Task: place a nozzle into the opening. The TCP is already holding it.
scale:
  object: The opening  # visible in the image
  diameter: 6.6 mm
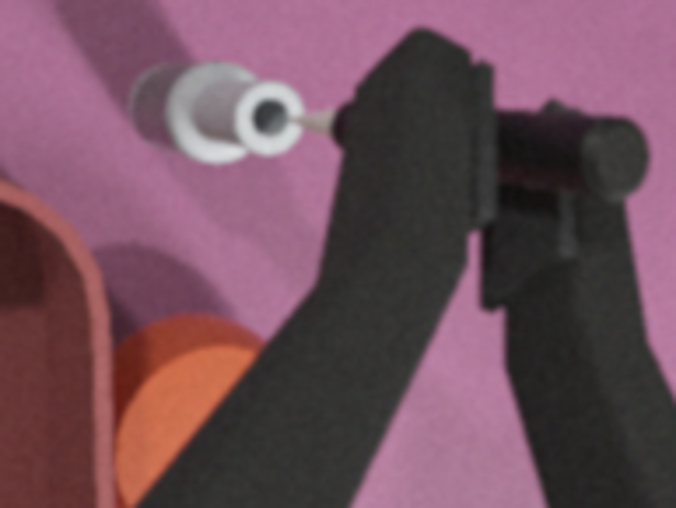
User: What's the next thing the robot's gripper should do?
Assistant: It's lined up and straight, so guide it straight in.
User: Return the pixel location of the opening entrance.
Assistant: (270,117)
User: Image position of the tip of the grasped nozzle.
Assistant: (292,119)
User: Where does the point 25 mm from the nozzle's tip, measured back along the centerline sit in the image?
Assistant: (354,127)
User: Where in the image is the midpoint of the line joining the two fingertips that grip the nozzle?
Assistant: (486,112)
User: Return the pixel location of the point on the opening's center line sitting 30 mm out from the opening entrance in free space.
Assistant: (338,124)
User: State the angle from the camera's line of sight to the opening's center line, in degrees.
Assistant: 19
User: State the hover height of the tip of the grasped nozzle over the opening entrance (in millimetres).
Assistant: 10.8
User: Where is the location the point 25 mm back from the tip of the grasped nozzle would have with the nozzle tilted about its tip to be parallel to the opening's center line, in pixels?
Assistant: (353,126)
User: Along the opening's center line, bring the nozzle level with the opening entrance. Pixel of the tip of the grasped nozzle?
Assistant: (270,117)
